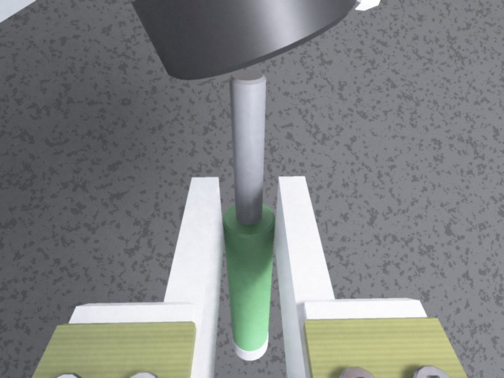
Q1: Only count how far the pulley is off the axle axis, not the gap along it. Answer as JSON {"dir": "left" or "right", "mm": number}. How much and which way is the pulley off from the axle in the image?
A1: {"dir": "right", "mm": 2}
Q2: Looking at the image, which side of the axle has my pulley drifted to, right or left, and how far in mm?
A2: Right, 2 mm
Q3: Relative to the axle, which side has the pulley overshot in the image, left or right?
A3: Right
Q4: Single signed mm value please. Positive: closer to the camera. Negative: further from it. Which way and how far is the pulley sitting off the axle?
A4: 3
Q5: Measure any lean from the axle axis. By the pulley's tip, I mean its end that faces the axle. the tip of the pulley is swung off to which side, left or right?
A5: right
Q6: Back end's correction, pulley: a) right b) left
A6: a
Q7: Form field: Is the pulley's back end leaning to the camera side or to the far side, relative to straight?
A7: The back end leans 2° to the far side.
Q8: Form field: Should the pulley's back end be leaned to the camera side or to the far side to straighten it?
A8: The back end should be leaned 2° to the camera side.
